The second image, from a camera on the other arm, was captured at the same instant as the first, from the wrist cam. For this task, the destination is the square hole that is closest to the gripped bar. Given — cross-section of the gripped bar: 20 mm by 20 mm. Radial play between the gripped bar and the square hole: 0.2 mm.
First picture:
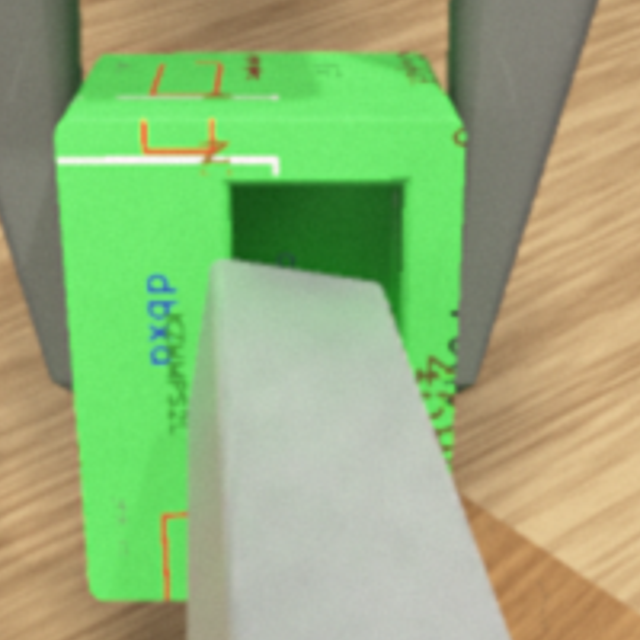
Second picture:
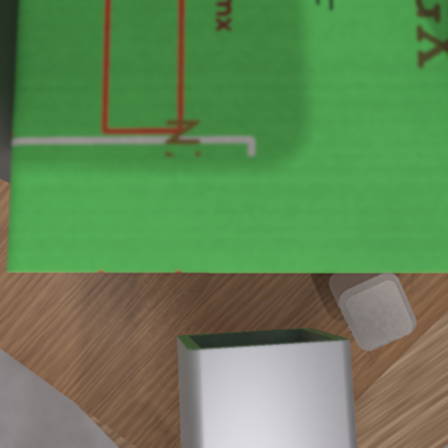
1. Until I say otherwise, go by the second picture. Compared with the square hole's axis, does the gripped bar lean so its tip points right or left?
Left
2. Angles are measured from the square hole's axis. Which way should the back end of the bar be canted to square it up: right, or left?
It should be canted left.
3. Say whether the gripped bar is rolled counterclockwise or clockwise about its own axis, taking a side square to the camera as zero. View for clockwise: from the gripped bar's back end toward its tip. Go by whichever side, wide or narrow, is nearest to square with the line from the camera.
Clockwise
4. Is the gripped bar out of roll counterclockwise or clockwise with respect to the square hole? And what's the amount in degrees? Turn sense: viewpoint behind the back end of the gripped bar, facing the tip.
Clockwise, 10 degrees
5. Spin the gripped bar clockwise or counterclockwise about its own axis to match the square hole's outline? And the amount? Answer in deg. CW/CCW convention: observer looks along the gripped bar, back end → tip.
Counterclockwise, 10 degrees
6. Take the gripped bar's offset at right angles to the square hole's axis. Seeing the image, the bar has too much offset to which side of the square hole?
The left
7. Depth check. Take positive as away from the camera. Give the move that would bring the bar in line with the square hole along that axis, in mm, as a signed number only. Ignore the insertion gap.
-7
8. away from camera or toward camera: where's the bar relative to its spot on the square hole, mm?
away from camera, 7 mm
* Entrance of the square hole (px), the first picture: (316, 272)
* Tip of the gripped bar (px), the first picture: (284, 354)
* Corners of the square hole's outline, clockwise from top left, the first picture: (228, 186), (405, 185), (400, 353), (233, 354)
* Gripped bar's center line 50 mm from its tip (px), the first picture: (315, 548)
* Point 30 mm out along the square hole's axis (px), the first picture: (324, 358)
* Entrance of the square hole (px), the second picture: (289, 272)
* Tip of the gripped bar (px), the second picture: (256, 337)
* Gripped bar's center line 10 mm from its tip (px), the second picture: (260, 414)
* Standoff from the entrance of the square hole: 9 mm
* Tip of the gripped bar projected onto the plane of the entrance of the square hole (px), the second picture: (256, 272)
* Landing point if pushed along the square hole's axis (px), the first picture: (283, 330)
